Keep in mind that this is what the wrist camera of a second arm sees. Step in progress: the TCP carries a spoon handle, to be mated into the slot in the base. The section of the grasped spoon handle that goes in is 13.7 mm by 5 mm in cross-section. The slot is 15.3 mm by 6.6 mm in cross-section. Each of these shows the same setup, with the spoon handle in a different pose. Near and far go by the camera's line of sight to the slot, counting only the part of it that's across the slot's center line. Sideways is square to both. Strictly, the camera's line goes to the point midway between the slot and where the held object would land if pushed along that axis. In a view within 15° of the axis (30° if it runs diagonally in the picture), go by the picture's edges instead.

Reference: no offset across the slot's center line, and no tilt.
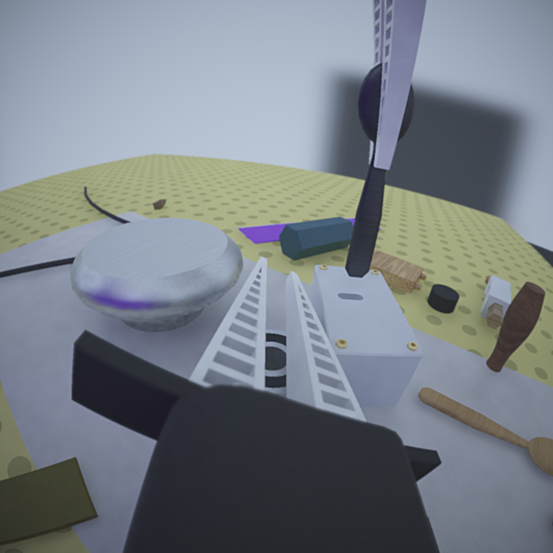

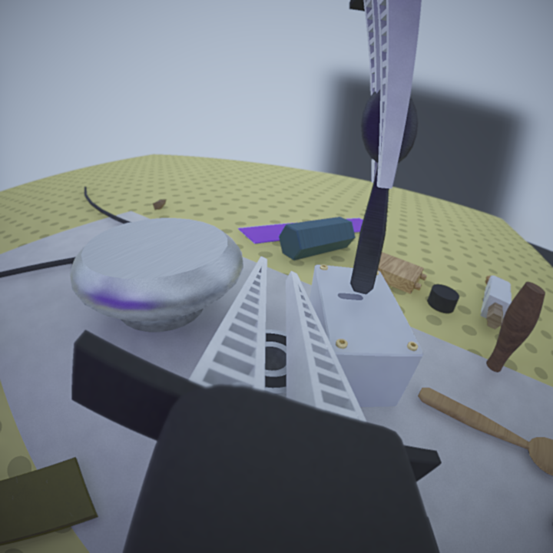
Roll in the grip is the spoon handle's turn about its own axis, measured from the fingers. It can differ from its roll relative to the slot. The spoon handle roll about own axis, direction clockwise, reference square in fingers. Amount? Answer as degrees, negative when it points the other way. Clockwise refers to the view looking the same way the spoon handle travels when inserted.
20

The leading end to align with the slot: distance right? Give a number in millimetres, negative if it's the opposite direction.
-4.7
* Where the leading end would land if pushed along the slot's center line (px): [358, 297]

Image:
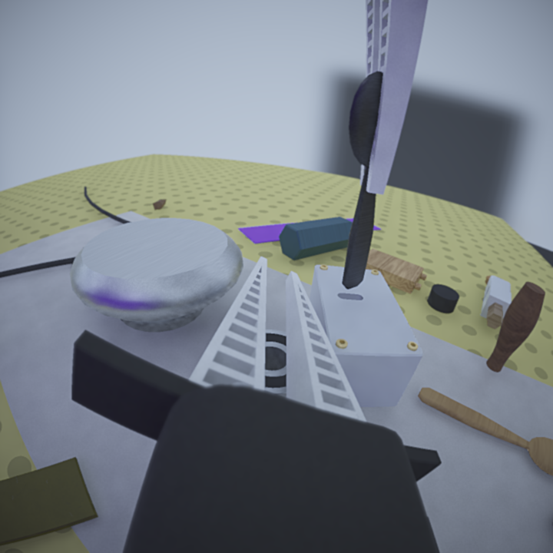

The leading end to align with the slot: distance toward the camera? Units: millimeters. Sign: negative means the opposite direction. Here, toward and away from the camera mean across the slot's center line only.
1.9

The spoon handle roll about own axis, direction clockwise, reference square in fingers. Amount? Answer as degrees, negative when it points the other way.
-24

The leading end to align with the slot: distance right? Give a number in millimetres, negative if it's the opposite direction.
0.8
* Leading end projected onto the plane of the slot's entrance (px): [349, 294]

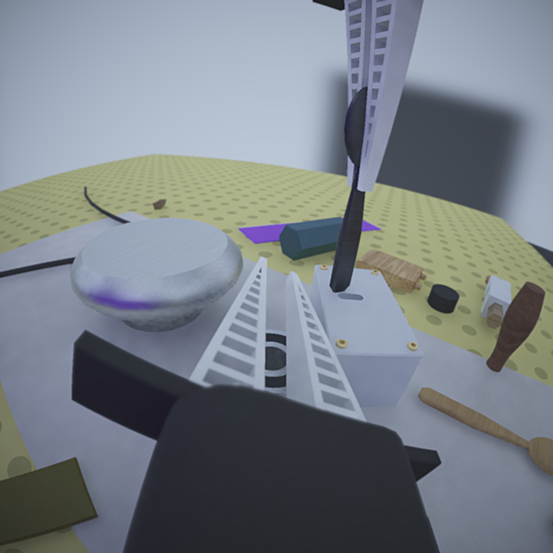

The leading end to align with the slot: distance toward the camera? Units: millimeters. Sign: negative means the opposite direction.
3.0

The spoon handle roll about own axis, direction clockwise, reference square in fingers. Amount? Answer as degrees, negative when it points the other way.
0

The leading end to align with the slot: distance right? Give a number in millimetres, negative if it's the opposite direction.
7.5
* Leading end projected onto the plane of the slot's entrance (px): [338, 291]

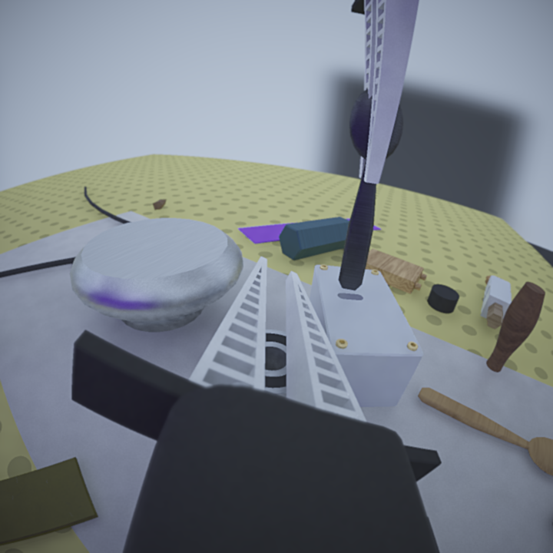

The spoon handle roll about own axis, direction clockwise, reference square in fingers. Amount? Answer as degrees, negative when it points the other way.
12

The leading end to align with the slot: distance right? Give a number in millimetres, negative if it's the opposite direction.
2.1
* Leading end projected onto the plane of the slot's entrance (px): [347, 295]

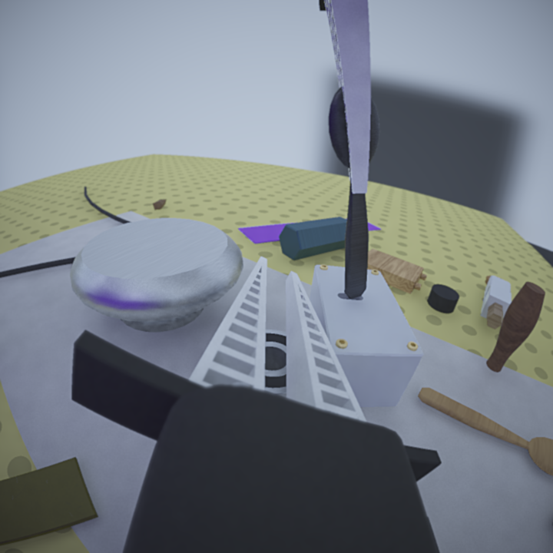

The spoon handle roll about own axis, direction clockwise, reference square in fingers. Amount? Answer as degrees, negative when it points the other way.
-25

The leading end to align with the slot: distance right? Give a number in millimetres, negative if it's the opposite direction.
-2.5
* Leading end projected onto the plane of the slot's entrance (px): [354, 297]

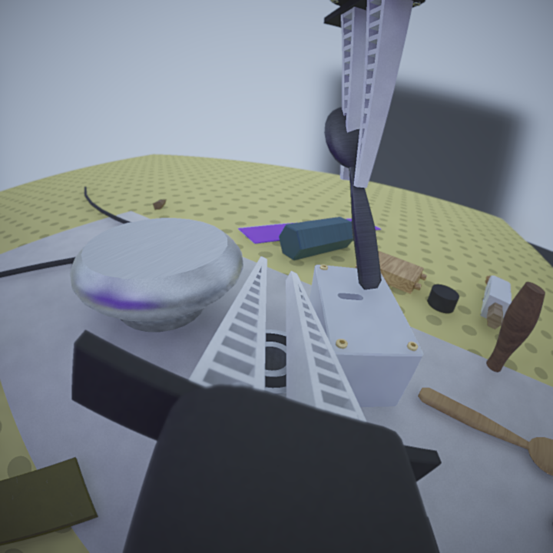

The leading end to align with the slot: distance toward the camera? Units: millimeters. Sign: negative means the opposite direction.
4.2

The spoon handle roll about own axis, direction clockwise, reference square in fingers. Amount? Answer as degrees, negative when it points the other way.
14

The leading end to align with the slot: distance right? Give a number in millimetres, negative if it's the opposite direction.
-10.1
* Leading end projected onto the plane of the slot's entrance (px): [368, 297]
